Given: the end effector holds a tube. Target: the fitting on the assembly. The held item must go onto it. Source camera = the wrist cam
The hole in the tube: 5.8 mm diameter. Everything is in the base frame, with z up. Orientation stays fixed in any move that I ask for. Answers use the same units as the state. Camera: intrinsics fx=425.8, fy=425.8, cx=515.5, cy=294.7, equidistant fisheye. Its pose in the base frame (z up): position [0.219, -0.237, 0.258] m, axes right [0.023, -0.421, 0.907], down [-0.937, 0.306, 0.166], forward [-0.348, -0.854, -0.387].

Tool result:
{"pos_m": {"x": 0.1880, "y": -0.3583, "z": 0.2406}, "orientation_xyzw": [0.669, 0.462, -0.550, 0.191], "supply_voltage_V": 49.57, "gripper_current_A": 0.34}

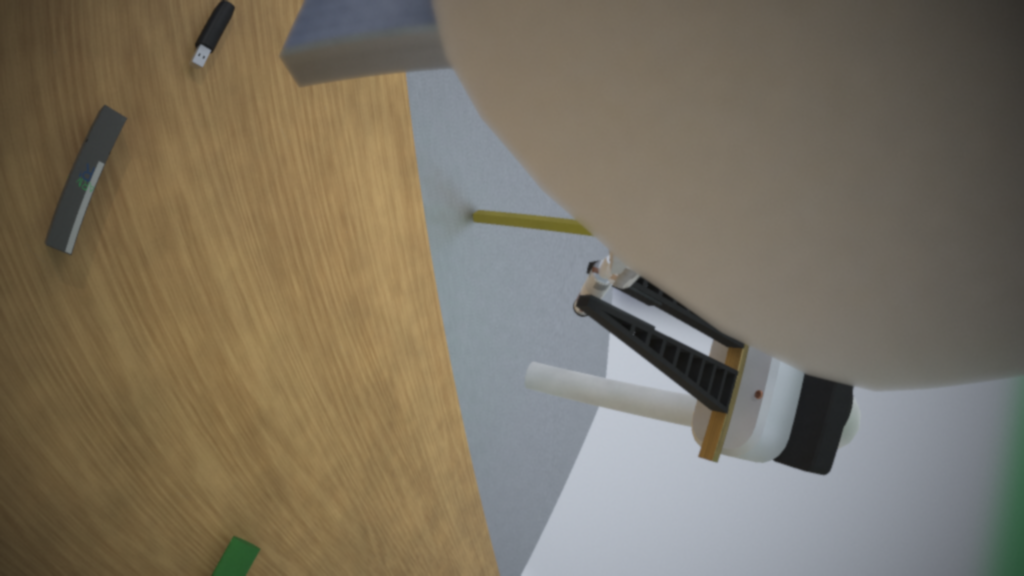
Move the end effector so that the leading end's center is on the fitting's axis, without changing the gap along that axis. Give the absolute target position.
{"x": 0.1920, "y": -0.3598, "z": 0.2372}
